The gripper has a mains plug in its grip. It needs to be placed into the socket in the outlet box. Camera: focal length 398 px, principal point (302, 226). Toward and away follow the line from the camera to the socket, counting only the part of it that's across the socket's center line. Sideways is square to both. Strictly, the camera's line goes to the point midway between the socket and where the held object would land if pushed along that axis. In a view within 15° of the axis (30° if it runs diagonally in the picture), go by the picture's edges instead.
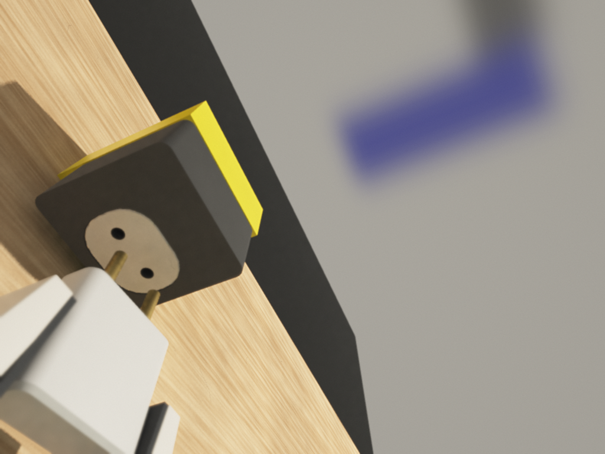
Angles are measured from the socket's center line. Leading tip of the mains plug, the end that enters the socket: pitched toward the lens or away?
Toward the lens

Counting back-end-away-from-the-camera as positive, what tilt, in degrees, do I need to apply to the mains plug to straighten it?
-3 degrees

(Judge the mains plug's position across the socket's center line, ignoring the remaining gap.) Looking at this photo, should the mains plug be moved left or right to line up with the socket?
It should be moved left.

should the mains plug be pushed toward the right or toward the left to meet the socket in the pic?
toward the left

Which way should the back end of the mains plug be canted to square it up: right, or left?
It should be canted left.

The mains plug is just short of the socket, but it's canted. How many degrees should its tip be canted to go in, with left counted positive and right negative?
-5°
